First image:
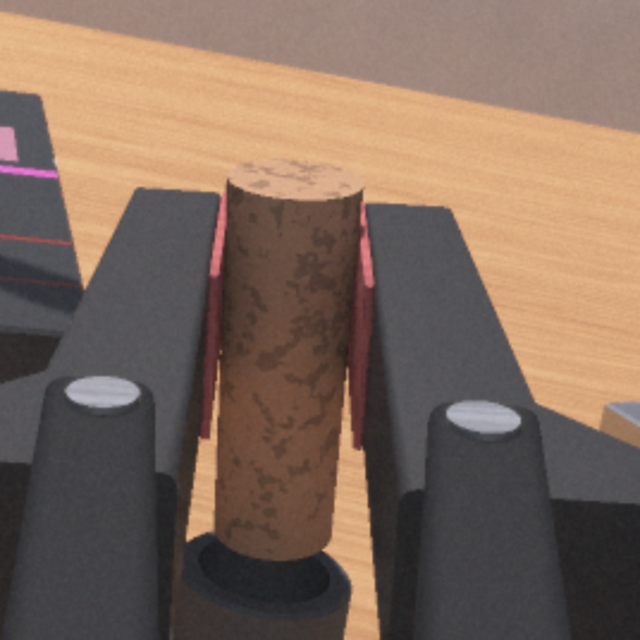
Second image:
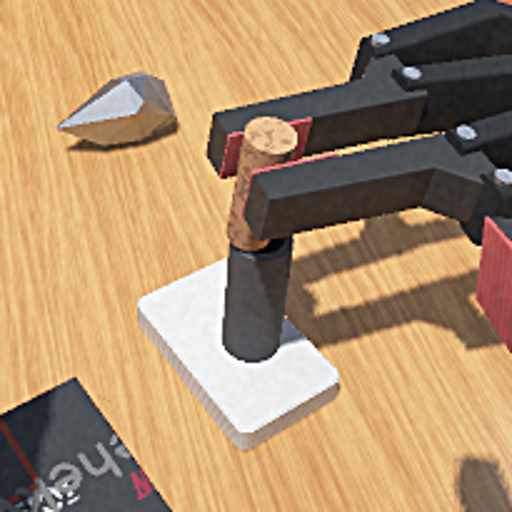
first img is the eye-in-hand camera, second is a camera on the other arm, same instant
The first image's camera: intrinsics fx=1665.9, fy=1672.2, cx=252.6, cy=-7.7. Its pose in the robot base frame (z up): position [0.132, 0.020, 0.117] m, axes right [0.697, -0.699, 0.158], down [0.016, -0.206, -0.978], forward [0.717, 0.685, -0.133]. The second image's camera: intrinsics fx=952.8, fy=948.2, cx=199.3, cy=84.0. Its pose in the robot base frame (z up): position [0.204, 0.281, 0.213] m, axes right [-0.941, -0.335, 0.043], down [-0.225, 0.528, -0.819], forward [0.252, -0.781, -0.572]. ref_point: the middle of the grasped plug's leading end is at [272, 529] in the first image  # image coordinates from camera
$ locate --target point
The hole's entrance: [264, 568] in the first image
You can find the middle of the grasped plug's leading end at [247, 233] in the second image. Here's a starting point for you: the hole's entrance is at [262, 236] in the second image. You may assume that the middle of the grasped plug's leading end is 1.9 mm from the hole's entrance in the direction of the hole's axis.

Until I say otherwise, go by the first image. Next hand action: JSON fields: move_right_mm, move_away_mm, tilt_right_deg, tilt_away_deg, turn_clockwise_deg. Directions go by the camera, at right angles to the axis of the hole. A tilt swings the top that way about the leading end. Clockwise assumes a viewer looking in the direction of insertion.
{"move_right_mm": -0.2, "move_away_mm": -3.9, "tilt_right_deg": 6, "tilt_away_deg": 3, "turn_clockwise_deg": 0}
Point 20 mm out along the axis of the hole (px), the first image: [300, 355]
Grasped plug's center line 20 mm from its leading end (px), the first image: [286, 322]
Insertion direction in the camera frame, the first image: [-0.16, 0.98, 0.13]
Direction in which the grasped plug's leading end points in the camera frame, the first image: [-0.06, 0.98, 0.18]
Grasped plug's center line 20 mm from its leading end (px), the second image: [261, 176]
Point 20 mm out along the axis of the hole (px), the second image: [268, 175]
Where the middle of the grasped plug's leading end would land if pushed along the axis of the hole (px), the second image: [247, 239]
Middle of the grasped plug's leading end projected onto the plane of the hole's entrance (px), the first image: [269, 549]
